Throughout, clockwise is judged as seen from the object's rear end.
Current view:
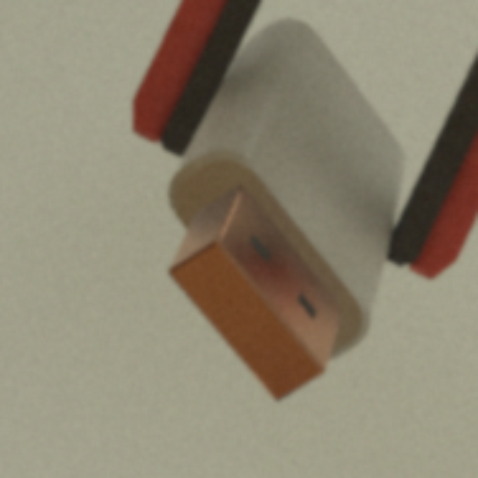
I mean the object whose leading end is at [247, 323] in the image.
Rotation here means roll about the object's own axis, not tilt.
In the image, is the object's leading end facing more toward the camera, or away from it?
toward
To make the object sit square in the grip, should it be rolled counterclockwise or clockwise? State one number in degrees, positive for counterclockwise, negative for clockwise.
-28
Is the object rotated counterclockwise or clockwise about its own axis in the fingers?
counterclockwise
